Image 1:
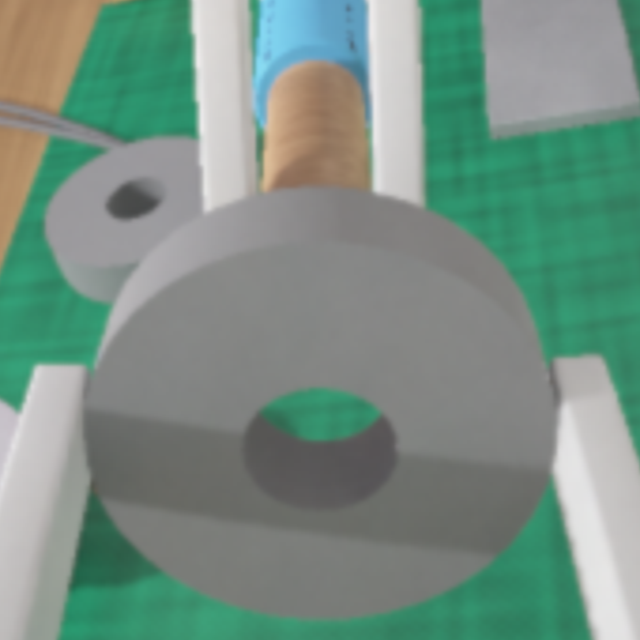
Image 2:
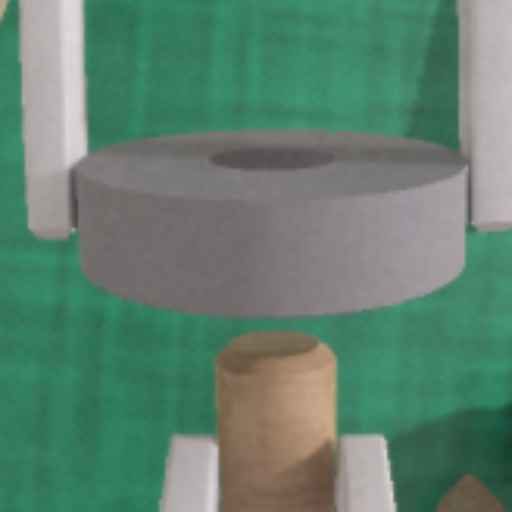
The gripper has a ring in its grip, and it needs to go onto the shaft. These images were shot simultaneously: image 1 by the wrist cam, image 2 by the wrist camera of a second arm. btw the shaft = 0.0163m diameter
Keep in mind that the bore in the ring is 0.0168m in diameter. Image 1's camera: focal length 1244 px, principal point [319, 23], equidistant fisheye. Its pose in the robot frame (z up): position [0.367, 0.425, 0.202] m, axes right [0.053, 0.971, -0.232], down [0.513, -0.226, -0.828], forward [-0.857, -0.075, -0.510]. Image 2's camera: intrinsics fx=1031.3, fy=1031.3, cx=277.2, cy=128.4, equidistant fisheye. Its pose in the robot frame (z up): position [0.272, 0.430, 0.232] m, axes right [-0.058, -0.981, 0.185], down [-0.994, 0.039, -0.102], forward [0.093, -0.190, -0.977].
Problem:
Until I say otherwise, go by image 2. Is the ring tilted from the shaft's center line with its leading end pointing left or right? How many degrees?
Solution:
left, 1°

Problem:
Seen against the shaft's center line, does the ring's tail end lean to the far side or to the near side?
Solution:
near side

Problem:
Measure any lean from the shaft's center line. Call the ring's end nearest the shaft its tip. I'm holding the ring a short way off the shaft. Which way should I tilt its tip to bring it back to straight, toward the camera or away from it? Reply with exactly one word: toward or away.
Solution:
toward

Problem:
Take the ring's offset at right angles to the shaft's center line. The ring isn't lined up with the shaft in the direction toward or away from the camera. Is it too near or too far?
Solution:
Too far

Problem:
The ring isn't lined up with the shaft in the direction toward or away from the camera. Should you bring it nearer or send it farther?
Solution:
Nearer

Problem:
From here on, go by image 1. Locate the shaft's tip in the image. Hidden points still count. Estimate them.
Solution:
[319, 314]

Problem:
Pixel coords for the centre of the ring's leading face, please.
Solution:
[321, 383]

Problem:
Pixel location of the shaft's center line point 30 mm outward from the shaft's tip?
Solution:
[322, 474]

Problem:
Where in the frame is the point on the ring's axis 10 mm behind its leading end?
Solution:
[320, 433]

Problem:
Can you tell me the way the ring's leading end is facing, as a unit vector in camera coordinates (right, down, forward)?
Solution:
[0.01, -0.29, 0.96]

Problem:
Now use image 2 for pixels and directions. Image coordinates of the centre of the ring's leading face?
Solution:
[272, 256]

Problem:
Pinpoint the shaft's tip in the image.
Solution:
[274, 343]

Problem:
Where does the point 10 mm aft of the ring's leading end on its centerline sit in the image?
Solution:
[272, 183]

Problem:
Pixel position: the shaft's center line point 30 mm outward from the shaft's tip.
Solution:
[269, 121]

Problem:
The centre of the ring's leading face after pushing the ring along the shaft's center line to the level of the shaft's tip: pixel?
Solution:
[274, 339]

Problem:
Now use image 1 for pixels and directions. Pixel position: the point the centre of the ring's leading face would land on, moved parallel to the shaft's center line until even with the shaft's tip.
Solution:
[320, 327]

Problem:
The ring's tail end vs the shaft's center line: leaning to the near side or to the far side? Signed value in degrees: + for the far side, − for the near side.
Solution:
-3

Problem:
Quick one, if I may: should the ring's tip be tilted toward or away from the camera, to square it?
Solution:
Toward
